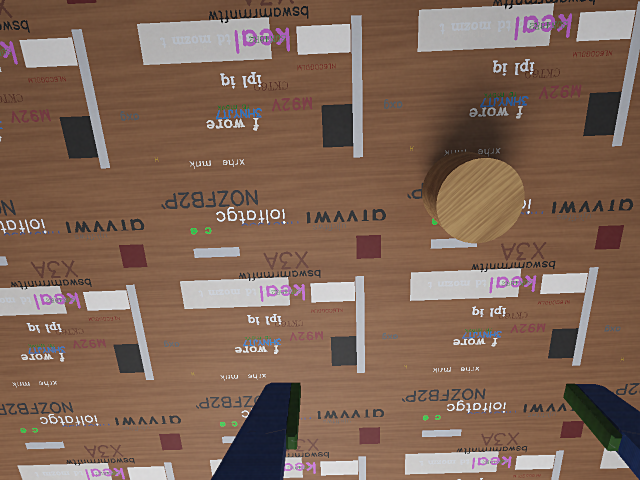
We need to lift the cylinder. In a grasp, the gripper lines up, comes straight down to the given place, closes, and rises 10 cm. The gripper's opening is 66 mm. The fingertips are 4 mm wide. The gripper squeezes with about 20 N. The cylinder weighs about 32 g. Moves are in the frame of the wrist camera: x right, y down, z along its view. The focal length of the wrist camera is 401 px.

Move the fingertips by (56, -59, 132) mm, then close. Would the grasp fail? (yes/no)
no
